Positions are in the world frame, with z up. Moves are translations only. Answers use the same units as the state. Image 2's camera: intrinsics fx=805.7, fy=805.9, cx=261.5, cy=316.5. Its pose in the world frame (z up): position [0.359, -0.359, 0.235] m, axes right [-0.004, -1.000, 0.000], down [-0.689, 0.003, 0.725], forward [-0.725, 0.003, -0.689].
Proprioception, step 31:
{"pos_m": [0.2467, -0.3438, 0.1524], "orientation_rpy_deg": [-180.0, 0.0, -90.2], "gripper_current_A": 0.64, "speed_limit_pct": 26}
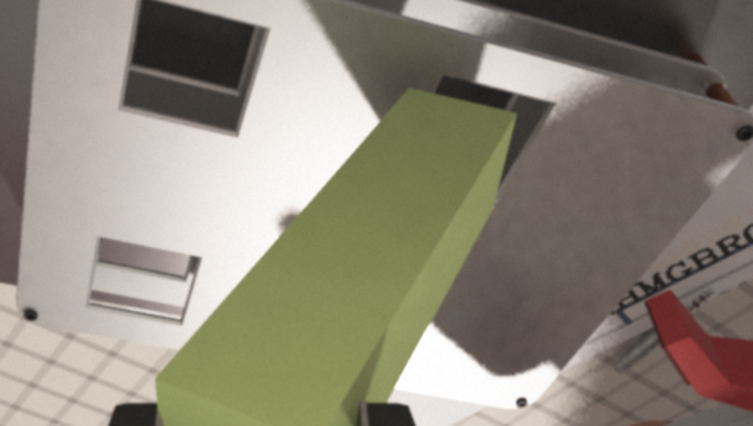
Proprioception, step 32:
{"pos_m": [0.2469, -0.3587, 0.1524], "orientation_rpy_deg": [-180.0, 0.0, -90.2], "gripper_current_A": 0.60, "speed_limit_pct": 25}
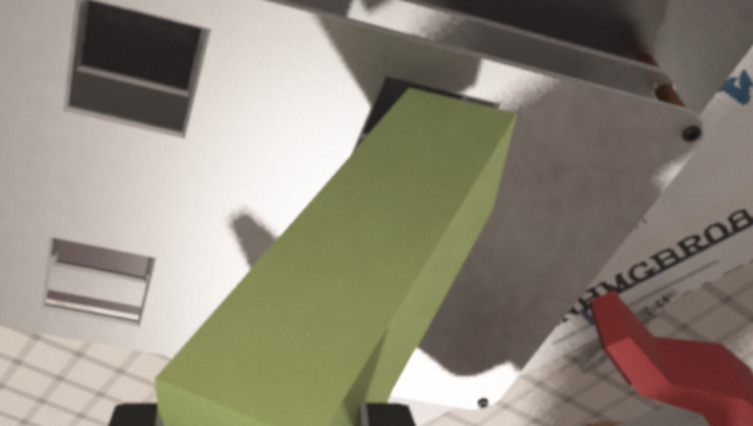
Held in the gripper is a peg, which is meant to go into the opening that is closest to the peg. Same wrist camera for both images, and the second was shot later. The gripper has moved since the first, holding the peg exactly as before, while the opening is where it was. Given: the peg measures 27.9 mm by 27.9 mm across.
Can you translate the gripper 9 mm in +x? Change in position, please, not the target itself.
[0.0090, 0.0000, 0.0000]
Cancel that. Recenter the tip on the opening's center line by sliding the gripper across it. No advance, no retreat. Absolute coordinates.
[0.2402, -0.3527, 0.1524]
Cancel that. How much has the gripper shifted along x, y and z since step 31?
[0.0002, -0.0149, 0.0000]
